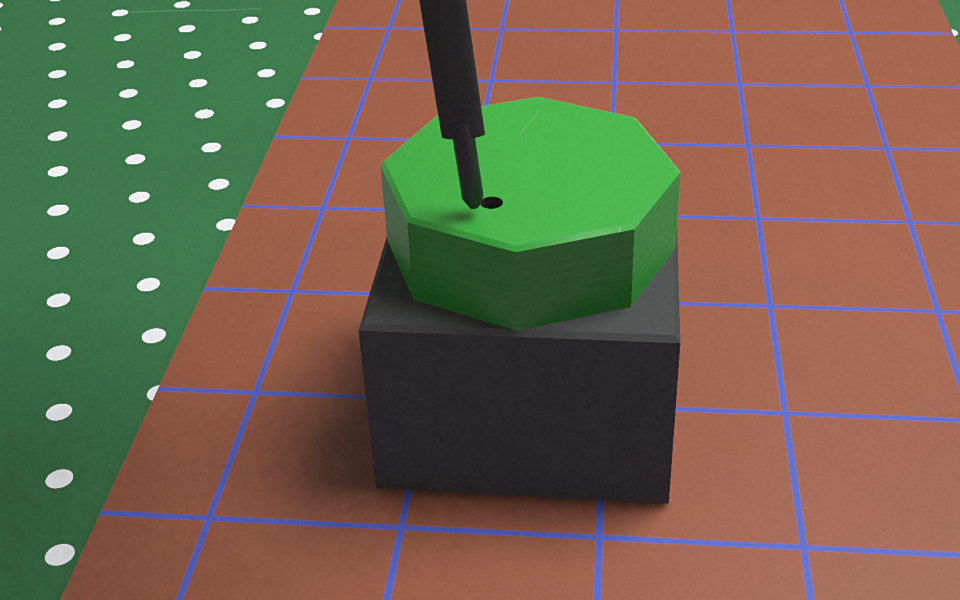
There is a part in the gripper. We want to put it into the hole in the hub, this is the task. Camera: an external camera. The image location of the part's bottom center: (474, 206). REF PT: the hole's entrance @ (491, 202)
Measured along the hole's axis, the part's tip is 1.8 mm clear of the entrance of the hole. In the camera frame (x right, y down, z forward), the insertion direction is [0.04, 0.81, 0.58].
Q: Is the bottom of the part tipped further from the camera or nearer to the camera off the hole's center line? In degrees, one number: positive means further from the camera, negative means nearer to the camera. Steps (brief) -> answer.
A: If it were straight, the part would be seen about 58° from end-on
It's seen about 59° from end-on
Its top leans 59 - 58 = 1° further from the camera, so its bottom points nearer to the camera
Final answer: -1

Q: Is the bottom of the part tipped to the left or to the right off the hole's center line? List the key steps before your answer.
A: Bottom at (474, 206)
30 mm back along its center line: (450, 53)
If it were straight, that would be at (467, 53)
The difference has a component of 17.0 px to the left
At about 6.0 px/mm, that's 17.0 / 6.0 = 2.8 mm
Its top leans asin(2.8 / 30) = 5° that way, so its bottom points to the right
Final answer: Right

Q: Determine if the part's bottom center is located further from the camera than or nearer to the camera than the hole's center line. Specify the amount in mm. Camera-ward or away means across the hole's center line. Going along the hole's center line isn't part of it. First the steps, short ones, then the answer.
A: Bottom at (474, 206), hole at (491, 202)
Gap along the axis ≈ 1.8 mm
Pushed straight in, it lands at (474, 214)
Its miss has a component of 11.5 px nearer to the camera
Scale that way ≈ 2.92 px/mm
Offset = 11.5 / 2.92 = 3.9 mm
Final answer: Nearer, 3.9 mm

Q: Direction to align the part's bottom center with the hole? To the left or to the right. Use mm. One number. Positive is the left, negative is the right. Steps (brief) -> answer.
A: Bottom at (474, 206), hole at (491, 202)
Gap along the axis ≈ 1.8 mm
Pushed straight in, it lands at (474, 214)
Its miss has a component of 17.2 px to the left
Scale that way ≈ 5.49 px/mm
Offset = 17.2 / 5.49 = 3.1 mm
Final answer: -3.1
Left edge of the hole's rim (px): (479, 203)
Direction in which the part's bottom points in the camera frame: [0.13, 0.81, 0.57]
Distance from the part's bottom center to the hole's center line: 5.0 mm
